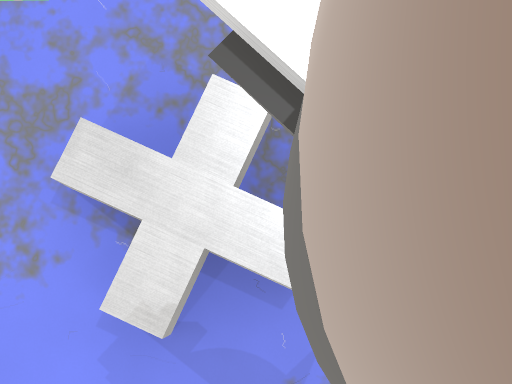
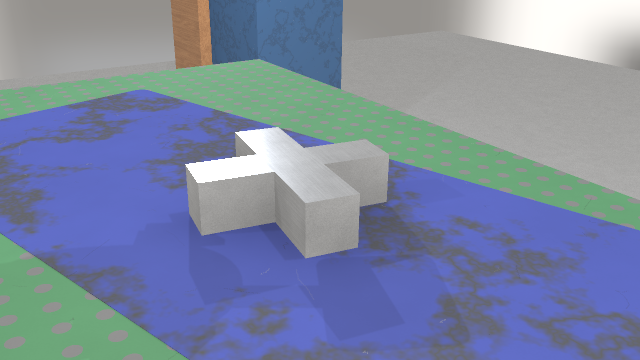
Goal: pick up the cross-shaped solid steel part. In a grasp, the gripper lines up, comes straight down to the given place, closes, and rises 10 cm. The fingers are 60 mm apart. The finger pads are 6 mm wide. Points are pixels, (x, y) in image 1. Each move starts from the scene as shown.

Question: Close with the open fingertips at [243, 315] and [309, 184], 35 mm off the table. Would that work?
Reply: No.

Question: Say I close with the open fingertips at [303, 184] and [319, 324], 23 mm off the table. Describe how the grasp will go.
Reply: It slips out as the fingers close.
